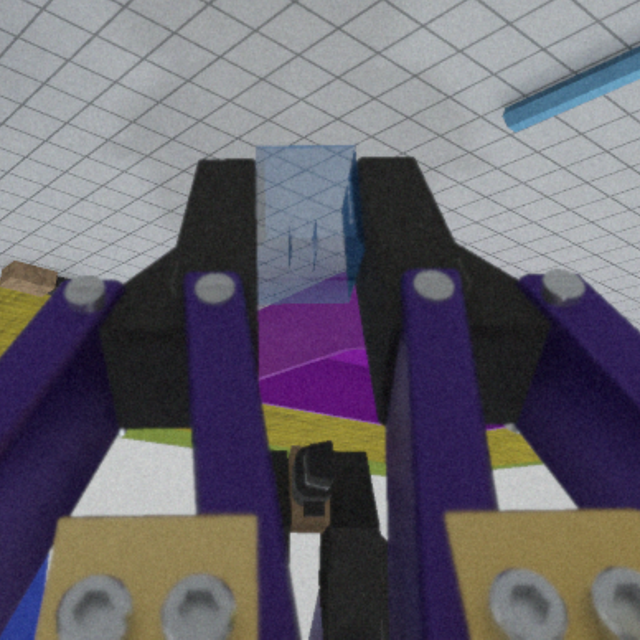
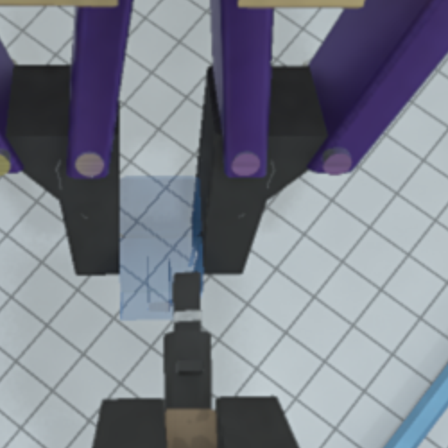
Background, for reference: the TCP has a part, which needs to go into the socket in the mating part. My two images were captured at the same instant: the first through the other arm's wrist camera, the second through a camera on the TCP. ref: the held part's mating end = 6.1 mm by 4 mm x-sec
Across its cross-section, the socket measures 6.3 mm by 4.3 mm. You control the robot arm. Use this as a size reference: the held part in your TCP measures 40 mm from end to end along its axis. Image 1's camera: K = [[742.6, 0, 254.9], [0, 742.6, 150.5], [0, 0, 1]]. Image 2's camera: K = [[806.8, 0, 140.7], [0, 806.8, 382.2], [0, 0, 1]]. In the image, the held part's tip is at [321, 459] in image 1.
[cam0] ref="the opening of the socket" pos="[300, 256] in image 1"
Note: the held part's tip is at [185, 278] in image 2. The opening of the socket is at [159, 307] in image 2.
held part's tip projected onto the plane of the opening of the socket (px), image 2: [184, 240]
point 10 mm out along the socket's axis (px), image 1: [298, 277]

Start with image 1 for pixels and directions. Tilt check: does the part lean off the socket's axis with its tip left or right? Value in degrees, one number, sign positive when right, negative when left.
0.7

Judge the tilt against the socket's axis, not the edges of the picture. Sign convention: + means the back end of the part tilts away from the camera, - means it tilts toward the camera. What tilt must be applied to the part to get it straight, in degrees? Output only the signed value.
+1.8
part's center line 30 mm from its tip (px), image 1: [307, 490]
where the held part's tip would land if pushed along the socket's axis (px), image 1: [324, 453]
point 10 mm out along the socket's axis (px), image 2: [161, 356]

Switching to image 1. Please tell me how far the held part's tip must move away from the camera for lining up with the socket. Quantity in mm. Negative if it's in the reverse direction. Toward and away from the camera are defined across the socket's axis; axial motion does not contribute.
31

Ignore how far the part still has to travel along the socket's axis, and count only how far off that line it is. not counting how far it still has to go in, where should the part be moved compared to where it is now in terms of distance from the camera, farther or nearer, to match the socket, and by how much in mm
farther, 31 mm
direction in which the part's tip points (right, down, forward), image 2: [0.00, -0.97, 0.26]

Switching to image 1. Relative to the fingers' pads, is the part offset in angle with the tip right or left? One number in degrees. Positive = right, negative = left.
1.1
